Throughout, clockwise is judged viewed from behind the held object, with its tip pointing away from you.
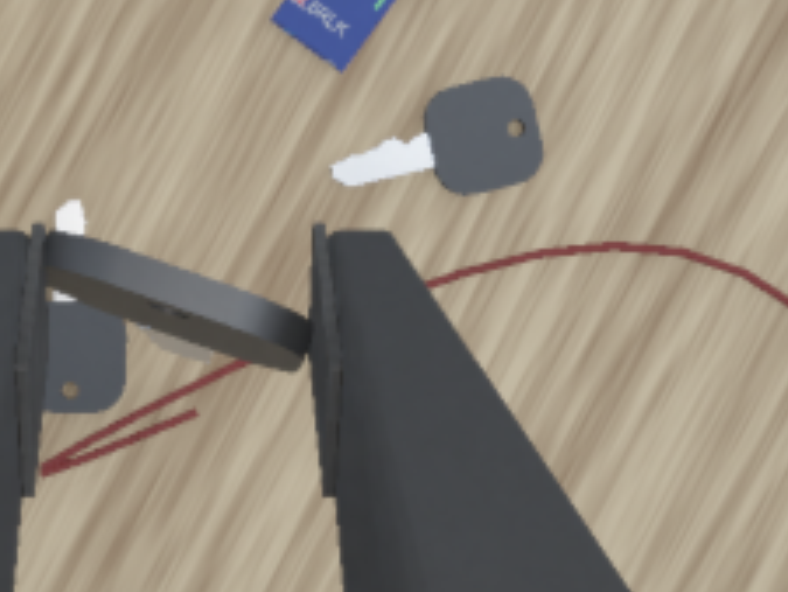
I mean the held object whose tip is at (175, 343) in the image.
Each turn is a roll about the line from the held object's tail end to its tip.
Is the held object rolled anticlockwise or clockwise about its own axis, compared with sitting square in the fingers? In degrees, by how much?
Clockwise, 20°
